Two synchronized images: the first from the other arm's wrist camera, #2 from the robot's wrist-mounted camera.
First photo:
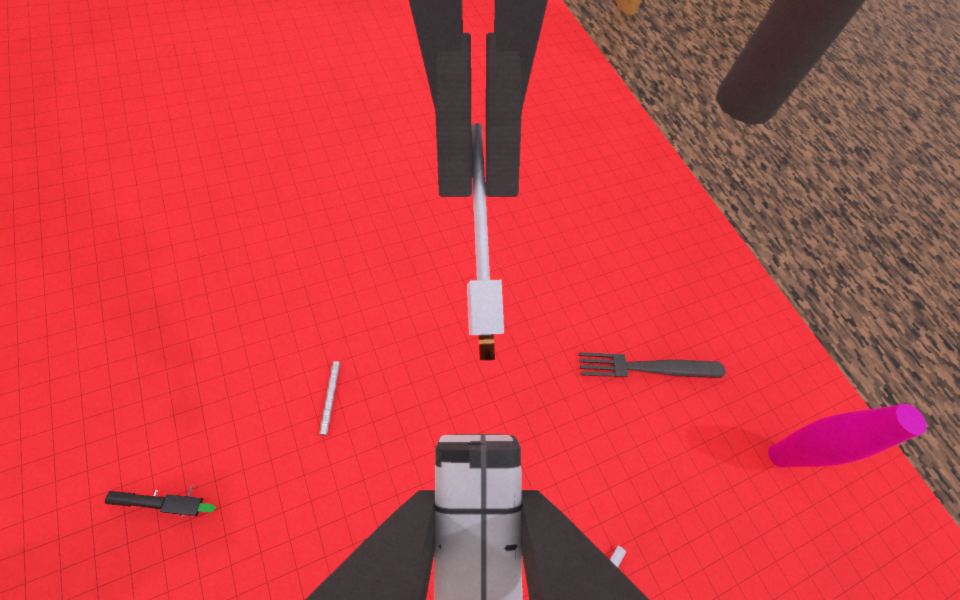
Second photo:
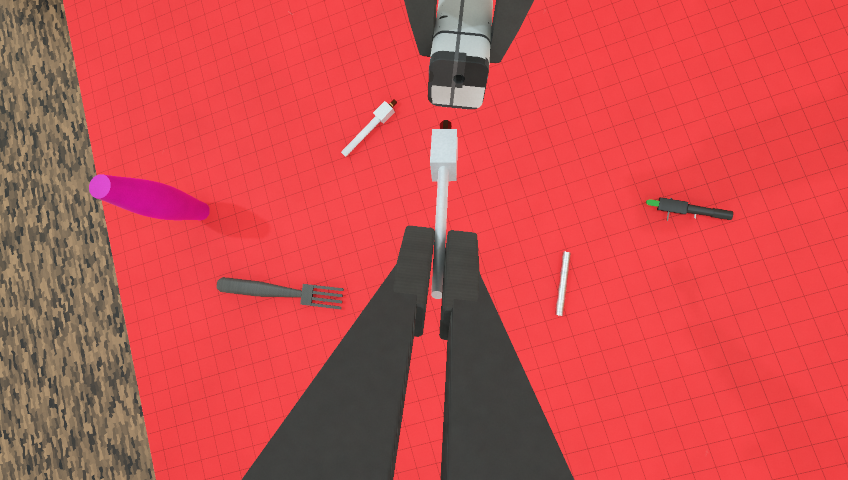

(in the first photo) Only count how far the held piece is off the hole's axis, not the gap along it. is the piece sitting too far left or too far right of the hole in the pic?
too far right

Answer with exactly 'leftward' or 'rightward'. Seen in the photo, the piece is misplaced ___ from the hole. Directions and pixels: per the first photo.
rightward

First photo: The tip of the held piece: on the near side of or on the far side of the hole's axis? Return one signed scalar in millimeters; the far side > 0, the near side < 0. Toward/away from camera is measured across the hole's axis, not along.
0

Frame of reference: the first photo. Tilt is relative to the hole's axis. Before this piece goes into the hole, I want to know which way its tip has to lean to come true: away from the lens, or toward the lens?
Toward the lens

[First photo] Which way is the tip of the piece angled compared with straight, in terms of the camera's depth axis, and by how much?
Away from the camera, 2°
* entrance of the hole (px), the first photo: (476, 444)
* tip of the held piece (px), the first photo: (487, 360)
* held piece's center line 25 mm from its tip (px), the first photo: (483, 272)
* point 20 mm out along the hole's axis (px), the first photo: (476, 371)
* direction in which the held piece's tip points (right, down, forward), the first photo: [0.05, 1.00, -0.07]
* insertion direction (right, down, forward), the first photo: [0.00, 0.99, -0.10]
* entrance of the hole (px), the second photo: (459, 79)
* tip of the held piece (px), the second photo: (446, 124)
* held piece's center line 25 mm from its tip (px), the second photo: (443, 178)
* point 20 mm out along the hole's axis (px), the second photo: (455, 117)
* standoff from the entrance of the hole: 23 mm
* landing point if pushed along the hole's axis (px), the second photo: (451, 78)
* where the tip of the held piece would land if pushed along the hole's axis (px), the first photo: (487, 443)
